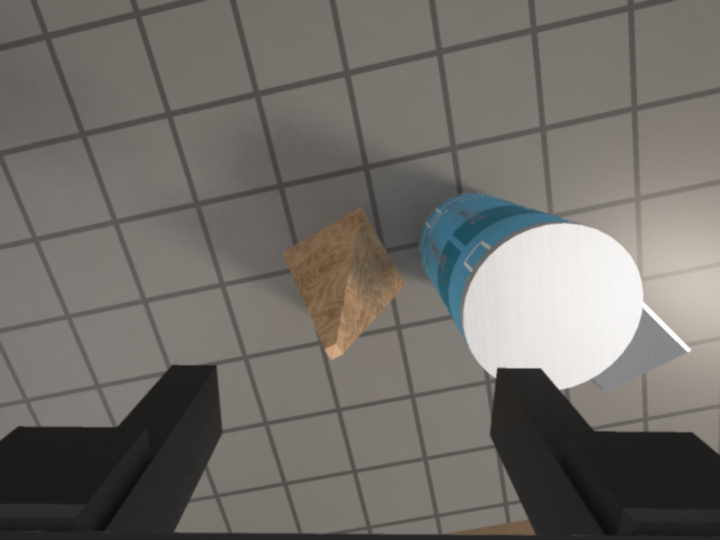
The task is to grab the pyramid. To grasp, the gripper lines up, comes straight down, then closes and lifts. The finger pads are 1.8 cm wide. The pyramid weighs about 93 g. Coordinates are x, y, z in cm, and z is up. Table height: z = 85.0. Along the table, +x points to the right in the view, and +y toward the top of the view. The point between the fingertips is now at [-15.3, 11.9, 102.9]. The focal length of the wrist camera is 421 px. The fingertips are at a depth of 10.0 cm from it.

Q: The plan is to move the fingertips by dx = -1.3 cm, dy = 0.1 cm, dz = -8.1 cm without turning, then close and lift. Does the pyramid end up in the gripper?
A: No.

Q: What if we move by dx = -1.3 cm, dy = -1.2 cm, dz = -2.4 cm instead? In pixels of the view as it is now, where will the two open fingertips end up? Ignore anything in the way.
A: [208, 386] and [422, 388]

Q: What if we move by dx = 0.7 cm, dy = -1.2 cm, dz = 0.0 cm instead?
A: [254, 438] and [515, 440]

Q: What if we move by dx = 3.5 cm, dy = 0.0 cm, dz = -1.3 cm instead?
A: [369, 368] and [607, 370]
